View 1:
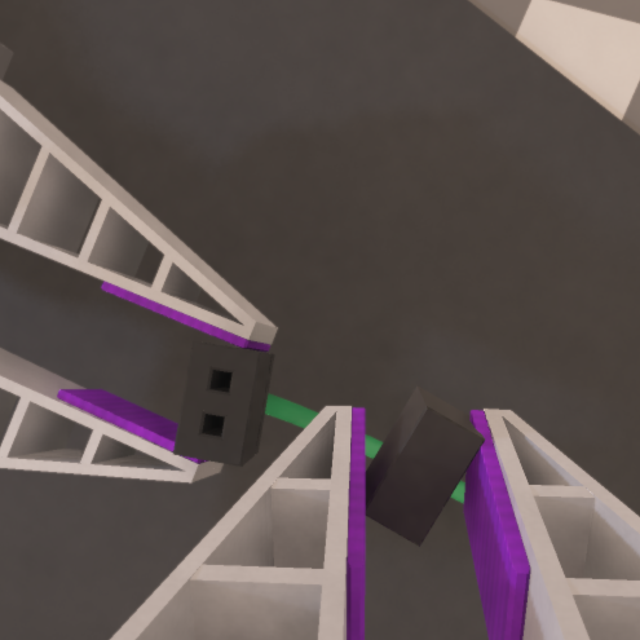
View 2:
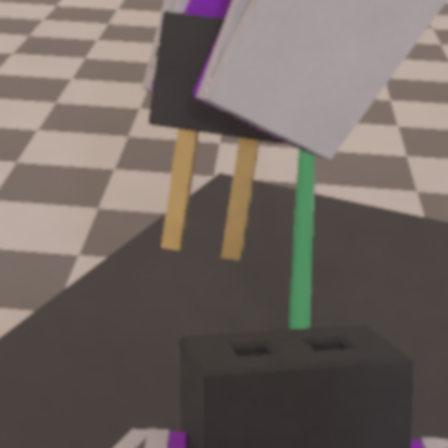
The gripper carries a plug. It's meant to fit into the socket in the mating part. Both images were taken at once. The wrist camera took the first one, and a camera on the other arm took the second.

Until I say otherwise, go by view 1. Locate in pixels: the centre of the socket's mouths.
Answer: (216, 403)
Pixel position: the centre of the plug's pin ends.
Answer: (406, 422)
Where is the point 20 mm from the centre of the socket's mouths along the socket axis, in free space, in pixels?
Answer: (191, 409)
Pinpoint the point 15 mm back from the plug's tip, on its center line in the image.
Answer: (413, 446)
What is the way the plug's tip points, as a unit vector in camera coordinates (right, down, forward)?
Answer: [0.06, -0.08, 1.00]
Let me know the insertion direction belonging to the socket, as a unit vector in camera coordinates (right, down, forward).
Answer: [0.07, 0.09, 0.99]
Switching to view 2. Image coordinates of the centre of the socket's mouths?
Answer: (291, 345)
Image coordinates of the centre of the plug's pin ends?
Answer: (201, 252)
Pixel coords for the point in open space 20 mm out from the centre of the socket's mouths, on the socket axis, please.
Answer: (293, 147)
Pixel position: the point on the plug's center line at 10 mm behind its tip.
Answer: (212, 177)
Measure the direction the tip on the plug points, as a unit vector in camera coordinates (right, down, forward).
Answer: [-0.14, 0.98, 0.15]
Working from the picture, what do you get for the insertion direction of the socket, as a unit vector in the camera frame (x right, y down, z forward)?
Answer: [0.02, 0.98, 0.21]
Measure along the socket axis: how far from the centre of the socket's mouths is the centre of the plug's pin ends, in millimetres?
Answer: 2.9 mm
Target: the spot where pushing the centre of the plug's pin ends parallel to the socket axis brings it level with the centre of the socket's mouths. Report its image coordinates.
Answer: (201, 274)
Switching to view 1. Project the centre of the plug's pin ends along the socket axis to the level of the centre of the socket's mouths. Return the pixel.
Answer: (405, 421)
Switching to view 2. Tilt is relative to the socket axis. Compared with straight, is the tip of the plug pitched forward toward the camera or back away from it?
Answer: The tip is pitched forward toward the camera.
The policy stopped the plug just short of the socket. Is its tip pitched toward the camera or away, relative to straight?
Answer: Its tip is pitched toward the camera.
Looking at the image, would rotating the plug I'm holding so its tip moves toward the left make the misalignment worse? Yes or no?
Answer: Yes
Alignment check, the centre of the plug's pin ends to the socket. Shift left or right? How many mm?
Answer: 10.2 mm right
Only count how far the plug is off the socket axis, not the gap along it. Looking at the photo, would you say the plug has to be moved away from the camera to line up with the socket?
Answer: No
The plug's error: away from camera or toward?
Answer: Away from the camera.
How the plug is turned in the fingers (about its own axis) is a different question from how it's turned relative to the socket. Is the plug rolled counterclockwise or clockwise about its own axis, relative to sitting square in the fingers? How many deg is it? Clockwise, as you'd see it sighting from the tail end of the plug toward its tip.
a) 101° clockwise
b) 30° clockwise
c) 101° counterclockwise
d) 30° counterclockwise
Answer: b
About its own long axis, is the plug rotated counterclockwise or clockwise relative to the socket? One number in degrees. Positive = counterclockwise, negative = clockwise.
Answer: -21
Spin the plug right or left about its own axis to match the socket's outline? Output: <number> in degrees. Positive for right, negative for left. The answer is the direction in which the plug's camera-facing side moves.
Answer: 21
